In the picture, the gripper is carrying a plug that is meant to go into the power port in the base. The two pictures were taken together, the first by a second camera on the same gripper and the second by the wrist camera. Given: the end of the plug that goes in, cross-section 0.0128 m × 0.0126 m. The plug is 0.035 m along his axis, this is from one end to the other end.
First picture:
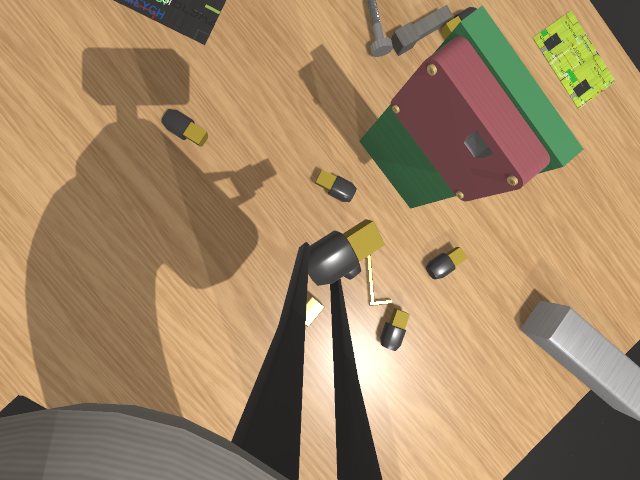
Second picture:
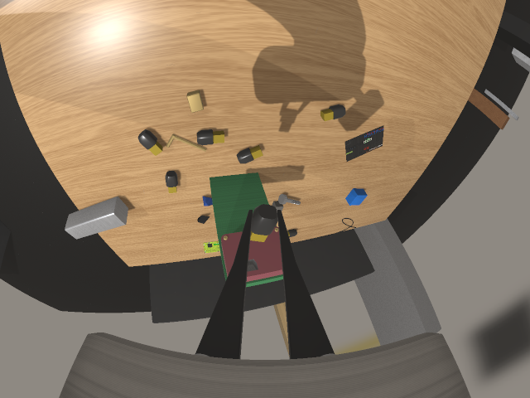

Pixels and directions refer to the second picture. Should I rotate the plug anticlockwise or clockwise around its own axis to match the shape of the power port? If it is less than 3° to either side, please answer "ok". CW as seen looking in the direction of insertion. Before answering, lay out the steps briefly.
Across its leading end, its midline runs from (249, 233) to (264, 235)
Matched to the power port, that would run from (249, 235) to (263, 233)
So it's rolled about 15° clockwise
=> Anticlockwise

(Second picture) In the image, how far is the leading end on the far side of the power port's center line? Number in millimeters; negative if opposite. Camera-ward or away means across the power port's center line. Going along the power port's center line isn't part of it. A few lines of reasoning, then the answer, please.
The second picture: leading end at (256, 234), power port at (251, 265)
The first picture: leading end at (373, 230), power port at (477, 146)
Let g be the gap along the axis, d the offset away from the second picture's camera, and s the offset to the right in the second picture
s ≈ -0.1 mm
In the second picture it looks 26.2 mm out along the axis: 0.39 g + 0.92 d = 26.2
In the first picture it looks 54.9 mm out along the axis: 0.83 g + 0.48 d - 0.3 s = 54.9
Solving: g = 65.8 mm, d = 0.6 mm
=> 0.6

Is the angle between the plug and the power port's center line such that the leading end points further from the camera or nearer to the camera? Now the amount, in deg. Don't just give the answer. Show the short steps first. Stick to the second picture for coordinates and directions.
If it were straight, the plug would be seen about 31° from end-on
It's seen about 31° from end-on
Its tail end leans 31 - 31 = 0°
=> 0°

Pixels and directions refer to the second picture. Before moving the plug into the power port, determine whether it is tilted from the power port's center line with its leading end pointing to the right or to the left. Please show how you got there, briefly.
Leading end at (256, 234)
30 mm back along its center line: (266, 215)
If it were straight, that would be at (260, 213)
The difference has a component of 5.4 px to the right
At about 1.37 px/mm, that's 5.4 / 1.37 = 3.9 mm
Its tail end leans asin(3.9 / 30) = 7° that way, so its leading end points to the left
=> Left

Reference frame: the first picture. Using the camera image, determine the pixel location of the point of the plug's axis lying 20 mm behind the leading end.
(337, 253)

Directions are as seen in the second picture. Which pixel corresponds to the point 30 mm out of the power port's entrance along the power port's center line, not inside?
(253, 253)

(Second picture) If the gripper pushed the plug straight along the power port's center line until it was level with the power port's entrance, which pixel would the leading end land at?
(251, 264)

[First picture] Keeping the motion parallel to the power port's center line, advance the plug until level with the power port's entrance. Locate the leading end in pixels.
(475, 146)

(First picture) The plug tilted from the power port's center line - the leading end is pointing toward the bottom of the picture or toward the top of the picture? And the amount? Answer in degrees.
6° down

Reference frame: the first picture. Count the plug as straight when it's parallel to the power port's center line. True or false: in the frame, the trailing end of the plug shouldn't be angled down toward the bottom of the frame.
False
